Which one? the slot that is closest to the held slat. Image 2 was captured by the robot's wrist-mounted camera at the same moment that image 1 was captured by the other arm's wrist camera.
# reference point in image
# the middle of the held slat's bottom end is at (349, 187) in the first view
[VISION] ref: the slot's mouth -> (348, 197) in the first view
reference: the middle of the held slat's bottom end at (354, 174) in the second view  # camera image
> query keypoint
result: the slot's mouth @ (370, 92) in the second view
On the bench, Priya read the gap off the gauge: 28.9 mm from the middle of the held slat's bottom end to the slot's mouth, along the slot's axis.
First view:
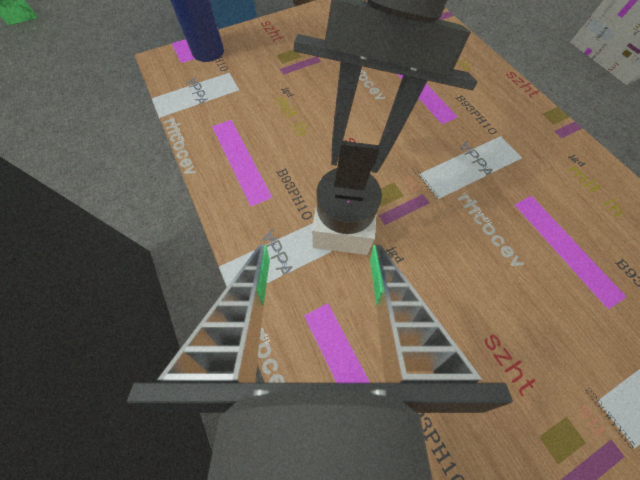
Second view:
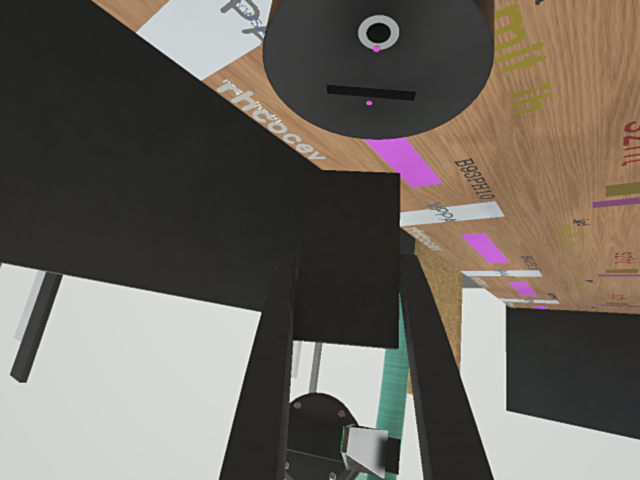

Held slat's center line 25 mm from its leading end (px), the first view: (353, 170)
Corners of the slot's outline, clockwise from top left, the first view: (335, 194), (362, 197), (362, 201), (334, 198)
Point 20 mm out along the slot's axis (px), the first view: (350, 187)
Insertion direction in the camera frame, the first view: [-0.01, 0.39, 0.92]
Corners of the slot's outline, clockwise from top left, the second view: (326, 84), (416, 91), (413, 100), (326, 93)
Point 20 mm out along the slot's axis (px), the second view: (364, 143)
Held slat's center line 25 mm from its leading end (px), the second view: (350, 242)
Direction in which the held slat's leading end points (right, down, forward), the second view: [0.09, -0.93, 0.35]
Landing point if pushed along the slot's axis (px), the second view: (363, 102)
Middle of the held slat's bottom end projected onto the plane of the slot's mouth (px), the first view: (346, 201)

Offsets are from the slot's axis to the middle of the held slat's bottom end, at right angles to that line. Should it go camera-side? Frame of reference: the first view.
No.

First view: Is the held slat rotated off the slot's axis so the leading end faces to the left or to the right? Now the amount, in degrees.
3 degrees left

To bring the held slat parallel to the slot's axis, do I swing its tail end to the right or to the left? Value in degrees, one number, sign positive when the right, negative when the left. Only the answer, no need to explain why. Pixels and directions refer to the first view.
-3

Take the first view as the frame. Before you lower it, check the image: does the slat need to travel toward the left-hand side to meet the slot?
No

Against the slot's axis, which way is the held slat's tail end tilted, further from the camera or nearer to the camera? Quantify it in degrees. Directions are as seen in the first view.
5 degrees further

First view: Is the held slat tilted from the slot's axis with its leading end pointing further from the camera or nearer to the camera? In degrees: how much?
5 degrees nearer
